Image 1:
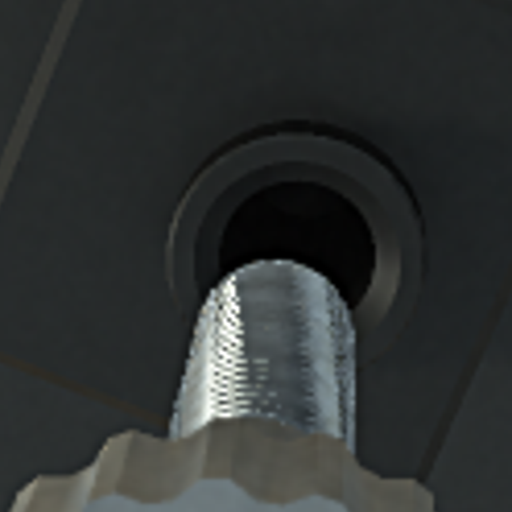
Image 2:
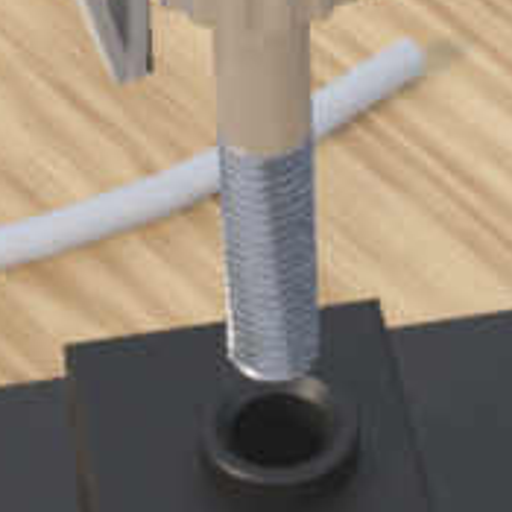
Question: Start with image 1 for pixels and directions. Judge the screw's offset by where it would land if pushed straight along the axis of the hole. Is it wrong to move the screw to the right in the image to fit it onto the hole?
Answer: No
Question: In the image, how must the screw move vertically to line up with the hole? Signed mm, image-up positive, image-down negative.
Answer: +1.6 mm
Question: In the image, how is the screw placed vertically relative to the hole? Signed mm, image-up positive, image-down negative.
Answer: -1.6 mm
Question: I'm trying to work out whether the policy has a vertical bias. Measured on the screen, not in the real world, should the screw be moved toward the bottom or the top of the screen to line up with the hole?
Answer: Top
